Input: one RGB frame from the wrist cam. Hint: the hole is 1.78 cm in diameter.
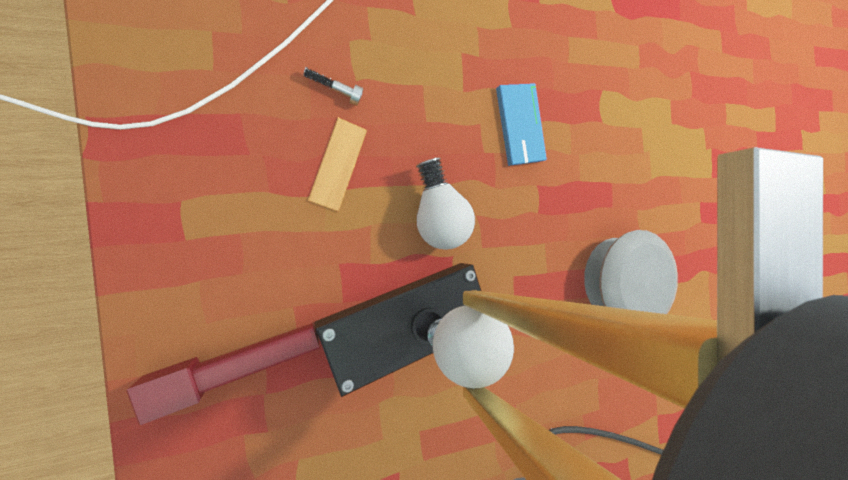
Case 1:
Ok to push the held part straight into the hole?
Not yet. Tilt the held part's back end 7° down in the image, pivoting on its leading end. Then guide it straight in.
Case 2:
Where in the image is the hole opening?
[429, 326]
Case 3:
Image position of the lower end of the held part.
[441, 334]
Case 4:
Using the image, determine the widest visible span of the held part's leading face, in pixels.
28 px
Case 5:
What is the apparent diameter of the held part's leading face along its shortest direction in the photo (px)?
25 px
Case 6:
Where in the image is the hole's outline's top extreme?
[429, 311]
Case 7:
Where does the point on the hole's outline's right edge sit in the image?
[443, 325]
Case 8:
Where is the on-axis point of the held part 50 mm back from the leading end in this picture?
[485, 349]
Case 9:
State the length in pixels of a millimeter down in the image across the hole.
1.7
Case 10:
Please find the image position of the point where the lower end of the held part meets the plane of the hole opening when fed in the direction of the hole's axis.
[429, 326]
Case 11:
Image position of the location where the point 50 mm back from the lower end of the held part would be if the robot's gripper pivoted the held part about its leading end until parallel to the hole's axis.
[485, 363]
